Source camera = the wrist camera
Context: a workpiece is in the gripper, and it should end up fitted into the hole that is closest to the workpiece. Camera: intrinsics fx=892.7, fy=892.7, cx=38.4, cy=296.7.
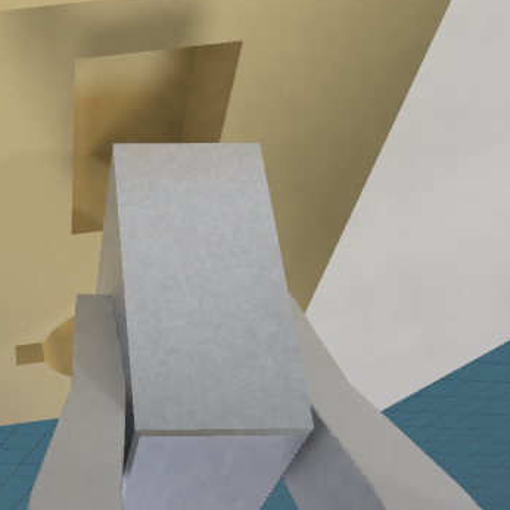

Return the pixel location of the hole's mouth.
(146, 149)

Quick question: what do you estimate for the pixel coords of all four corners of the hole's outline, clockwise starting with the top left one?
(75, 59), (243, 40), (202, 218), (71, 234)

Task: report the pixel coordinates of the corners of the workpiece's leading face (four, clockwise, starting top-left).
(116, 143), (254, 142), (208, 286), (98, 287)

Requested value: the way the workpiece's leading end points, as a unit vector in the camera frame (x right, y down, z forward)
[-0.01, -0.85, 0.53]

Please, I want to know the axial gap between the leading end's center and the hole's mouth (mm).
15.7 mm

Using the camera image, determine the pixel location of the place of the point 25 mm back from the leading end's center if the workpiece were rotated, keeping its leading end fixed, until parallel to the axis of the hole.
(198, 338)

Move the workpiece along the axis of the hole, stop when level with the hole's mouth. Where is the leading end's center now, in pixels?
(150, 159)

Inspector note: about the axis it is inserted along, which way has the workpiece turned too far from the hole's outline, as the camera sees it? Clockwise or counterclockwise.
clockwise

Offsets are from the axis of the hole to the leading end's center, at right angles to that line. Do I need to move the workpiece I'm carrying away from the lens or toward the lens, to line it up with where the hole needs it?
I need to move it toward the lens.

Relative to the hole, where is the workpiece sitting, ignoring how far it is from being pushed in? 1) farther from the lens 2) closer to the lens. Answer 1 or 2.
1

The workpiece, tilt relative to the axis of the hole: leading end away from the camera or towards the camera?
Away

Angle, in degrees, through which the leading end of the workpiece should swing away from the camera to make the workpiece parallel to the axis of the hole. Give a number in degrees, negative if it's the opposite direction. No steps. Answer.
-2

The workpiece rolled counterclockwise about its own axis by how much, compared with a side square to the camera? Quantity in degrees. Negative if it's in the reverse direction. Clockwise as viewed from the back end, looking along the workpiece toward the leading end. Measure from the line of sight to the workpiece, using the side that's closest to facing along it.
-11

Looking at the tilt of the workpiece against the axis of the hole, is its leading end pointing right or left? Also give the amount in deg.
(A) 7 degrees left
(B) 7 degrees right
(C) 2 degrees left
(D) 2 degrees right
B

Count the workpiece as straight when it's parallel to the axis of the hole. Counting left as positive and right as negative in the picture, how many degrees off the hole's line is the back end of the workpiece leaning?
7°
